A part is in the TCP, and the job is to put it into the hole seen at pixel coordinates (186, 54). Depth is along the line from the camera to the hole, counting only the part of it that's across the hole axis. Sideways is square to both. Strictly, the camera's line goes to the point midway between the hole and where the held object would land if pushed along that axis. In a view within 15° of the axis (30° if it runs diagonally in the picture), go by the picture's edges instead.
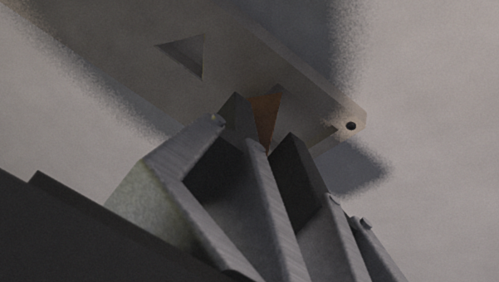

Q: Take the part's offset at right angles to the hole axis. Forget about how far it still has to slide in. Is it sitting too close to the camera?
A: No
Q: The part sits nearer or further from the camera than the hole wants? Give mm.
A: Further, 7.3 mm.
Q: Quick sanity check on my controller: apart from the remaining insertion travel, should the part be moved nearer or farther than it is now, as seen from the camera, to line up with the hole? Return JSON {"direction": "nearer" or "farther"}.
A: {"direction": "nearer"}
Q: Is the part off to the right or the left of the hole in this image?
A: The right
